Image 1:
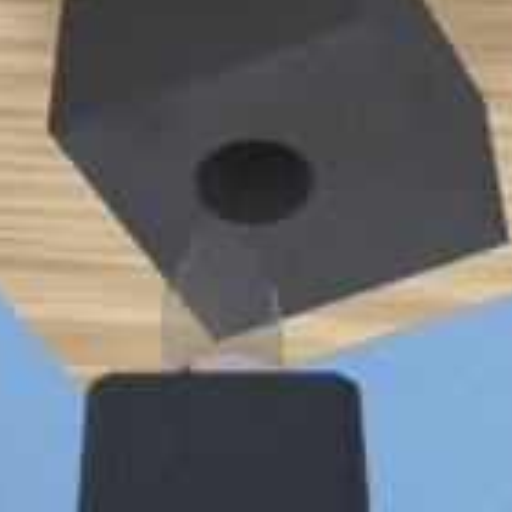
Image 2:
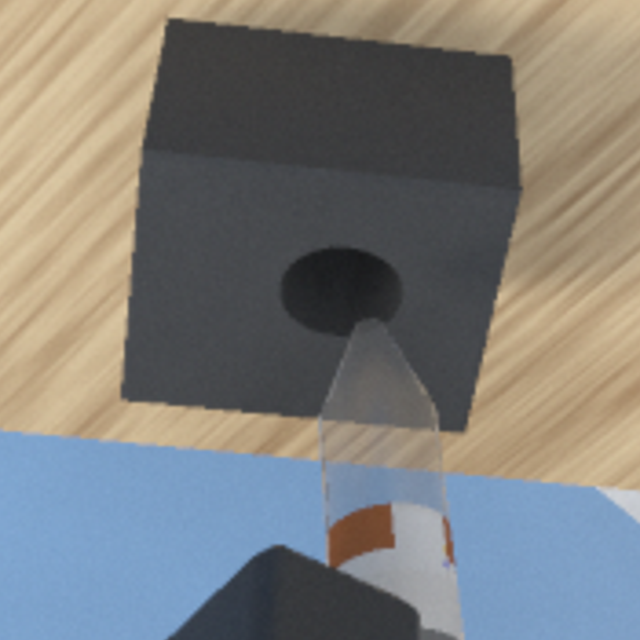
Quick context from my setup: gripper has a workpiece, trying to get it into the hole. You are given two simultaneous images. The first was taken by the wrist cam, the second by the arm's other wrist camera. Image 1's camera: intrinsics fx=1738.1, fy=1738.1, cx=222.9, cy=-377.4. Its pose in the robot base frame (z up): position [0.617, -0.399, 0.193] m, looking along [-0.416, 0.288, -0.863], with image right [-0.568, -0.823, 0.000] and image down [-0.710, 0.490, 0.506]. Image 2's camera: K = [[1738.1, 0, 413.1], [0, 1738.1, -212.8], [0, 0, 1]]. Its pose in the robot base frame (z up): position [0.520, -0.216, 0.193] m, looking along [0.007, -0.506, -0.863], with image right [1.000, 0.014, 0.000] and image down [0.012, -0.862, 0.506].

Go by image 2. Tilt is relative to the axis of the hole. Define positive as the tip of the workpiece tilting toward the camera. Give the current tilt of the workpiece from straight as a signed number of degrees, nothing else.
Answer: 7

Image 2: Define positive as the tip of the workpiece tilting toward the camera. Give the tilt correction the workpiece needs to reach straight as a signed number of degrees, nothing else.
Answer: -7

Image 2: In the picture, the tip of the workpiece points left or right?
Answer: left

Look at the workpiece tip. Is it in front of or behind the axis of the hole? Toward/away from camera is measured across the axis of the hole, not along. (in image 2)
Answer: in front

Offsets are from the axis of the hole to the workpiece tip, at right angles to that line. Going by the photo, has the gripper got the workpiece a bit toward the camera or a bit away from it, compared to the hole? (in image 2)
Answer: A bit toward the camera, 2.5 mm.

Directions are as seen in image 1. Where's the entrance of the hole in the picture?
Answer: (254, 182)

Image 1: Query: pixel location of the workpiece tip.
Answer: (215, 232)

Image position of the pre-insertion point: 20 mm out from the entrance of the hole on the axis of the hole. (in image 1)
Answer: (258, 379)

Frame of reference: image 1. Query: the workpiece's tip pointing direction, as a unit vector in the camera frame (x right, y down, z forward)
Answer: [-0.05, -0.37, 0.93]

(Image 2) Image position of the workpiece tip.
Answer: (369, 327)

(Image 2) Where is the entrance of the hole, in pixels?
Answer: (341, 292)

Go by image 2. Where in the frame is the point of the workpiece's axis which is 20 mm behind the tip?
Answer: (389, 555)

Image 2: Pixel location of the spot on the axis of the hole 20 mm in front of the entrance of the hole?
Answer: (332, 487)

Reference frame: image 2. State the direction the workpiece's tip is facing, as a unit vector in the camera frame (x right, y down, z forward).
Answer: [-0.10, -0.61, 0.79]

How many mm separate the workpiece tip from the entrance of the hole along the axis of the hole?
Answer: 6.1 mm

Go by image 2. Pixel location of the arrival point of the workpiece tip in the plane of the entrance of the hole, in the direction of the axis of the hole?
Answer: (370, 272)

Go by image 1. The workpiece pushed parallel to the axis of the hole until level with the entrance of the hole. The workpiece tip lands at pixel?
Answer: (215, 176)
